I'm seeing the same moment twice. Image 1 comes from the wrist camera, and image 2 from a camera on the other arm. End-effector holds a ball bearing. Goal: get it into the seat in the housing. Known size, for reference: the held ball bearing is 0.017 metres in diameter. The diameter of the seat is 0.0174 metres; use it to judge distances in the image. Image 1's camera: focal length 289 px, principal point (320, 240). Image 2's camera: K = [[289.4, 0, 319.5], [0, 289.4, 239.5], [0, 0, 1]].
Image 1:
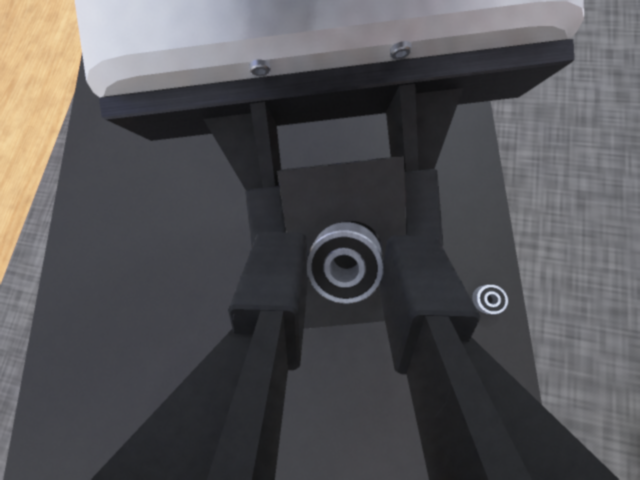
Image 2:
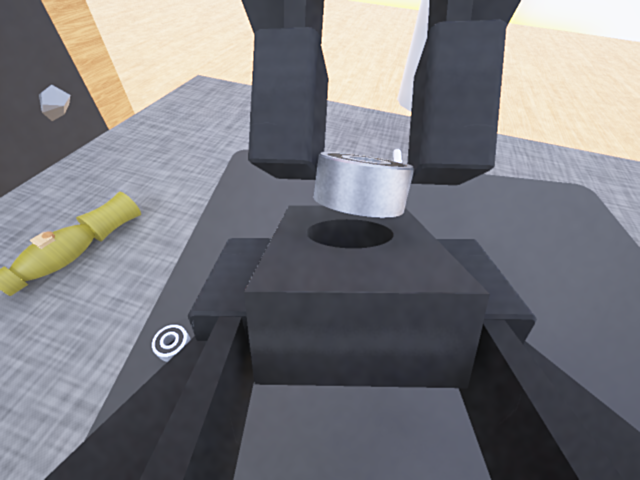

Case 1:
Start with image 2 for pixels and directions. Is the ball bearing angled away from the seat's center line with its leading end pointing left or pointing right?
left
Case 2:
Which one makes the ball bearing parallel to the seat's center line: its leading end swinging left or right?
right
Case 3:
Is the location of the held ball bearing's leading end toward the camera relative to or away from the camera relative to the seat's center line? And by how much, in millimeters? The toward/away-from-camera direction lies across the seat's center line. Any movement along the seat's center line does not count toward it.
1 mm toward
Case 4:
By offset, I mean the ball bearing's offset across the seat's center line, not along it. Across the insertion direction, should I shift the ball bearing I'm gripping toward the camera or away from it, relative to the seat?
I should shift it away from the camera.
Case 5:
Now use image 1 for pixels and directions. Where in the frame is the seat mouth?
(349, 252)
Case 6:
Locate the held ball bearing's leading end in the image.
(346, 256)
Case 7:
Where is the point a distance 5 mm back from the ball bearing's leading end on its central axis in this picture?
(345, 263)
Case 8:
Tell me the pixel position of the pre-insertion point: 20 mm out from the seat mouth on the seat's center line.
(359, 283)
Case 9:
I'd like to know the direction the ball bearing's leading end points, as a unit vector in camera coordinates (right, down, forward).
[0.14, -0.27, 0.95]
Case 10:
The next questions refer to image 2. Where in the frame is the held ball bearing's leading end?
(358, 203)
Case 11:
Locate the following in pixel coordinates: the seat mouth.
(349, 231)
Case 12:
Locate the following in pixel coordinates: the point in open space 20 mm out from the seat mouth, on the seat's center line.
(352, 125)
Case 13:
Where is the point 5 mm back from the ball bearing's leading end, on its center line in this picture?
(362, 176)
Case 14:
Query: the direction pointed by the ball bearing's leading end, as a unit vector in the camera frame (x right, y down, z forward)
[-0.13, 0.92, 0.36]
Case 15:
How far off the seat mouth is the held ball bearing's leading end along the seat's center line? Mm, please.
6 mm
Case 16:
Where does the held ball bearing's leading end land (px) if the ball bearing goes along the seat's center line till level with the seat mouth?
(356, 233)
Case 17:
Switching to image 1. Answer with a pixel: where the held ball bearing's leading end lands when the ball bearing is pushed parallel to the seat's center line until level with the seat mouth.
(344, 248)
